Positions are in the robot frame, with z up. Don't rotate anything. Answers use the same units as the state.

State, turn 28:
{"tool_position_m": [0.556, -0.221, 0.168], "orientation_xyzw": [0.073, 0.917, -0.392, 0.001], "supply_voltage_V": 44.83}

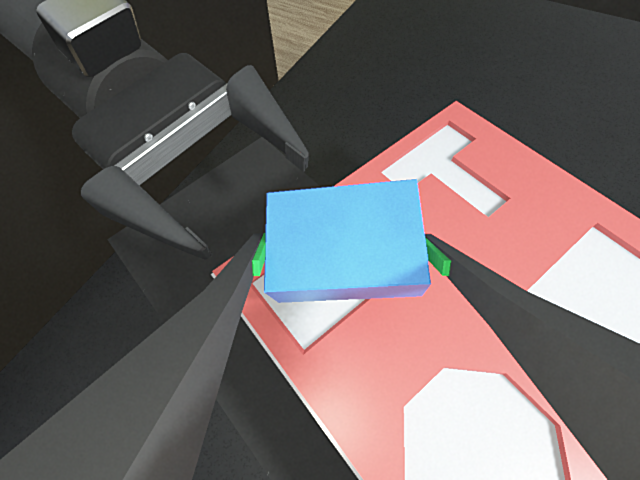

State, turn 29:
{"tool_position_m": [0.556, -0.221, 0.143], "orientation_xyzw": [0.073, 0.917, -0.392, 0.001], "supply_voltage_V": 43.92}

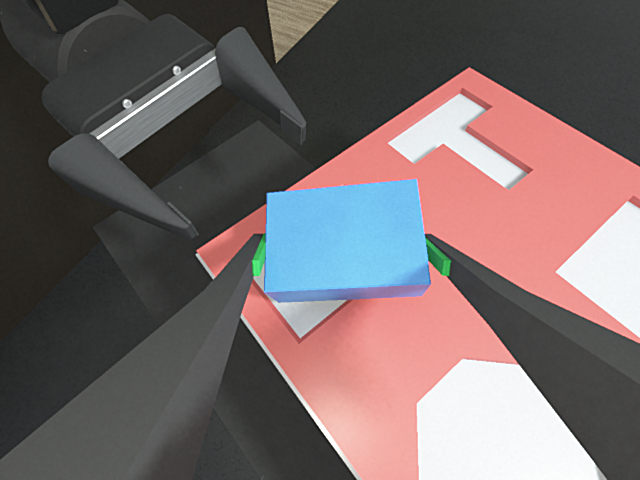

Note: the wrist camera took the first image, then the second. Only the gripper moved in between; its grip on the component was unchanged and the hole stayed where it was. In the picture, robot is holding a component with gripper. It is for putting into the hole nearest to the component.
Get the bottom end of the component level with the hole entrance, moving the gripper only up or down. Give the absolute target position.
[0.556, -0.221, 0.137]
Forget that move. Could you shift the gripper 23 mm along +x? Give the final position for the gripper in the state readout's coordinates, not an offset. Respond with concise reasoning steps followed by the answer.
Now at [0.556, -0.221, 0.143]
Move by [0.023, 0.000, 0.000]
x: 0.556 + 0.023 = 0.579
y: -0.221 + 0.000 = -0.221
z: 0.143 + 0.000 = 0.143
Answer: [0.579, -0.221, 0.143]
